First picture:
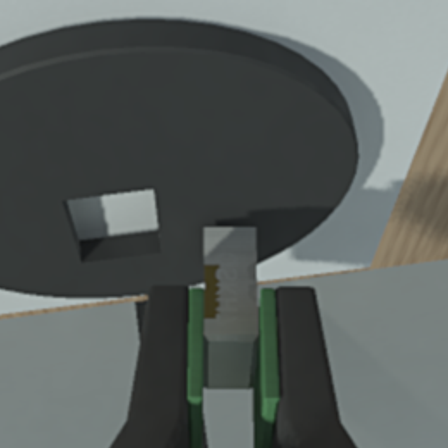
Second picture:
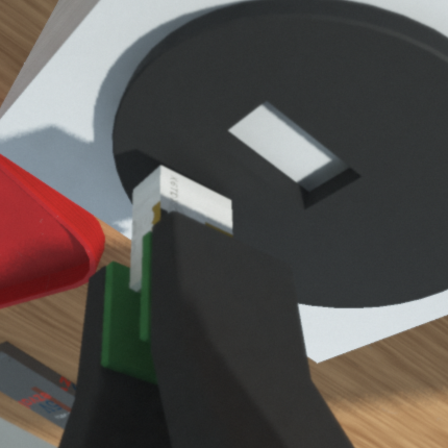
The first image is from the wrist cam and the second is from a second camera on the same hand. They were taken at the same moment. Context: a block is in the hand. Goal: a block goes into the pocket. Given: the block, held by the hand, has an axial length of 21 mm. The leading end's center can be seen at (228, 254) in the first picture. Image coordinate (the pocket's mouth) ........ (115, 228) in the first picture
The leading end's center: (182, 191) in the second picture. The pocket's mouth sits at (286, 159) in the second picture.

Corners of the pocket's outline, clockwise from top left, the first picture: (61, 201), (153, 189), (161, 252), (81, 262)
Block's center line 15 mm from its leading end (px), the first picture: (229, 334)
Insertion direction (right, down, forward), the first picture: [-0.13, -0.94, 0.33]
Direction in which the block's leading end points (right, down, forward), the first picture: [0.01, -0.85, 0.53]
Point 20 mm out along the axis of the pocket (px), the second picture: (259, 260)
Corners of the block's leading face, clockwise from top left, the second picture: (139, 185), (161, 166), (224, 197), (201, 215)
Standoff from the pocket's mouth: 2.9 mm
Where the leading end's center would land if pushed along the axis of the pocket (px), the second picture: (187, 178)
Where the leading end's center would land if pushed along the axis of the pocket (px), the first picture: (225, 237)
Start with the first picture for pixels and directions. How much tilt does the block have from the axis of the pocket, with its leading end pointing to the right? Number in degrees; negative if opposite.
7
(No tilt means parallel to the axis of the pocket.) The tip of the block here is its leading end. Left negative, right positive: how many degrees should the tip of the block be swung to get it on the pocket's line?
-7°
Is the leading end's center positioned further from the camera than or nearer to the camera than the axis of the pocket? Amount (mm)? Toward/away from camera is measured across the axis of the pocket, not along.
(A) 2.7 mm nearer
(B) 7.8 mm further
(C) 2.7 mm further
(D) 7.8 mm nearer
B
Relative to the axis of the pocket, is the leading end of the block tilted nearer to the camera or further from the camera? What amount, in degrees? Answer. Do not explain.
Further, 13°
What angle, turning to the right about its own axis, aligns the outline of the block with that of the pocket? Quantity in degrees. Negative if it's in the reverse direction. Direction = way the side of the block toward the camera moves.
-2
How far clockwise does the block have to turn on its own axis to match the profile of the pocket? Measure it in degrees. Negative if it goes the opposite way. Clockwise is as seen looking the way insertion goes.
-2
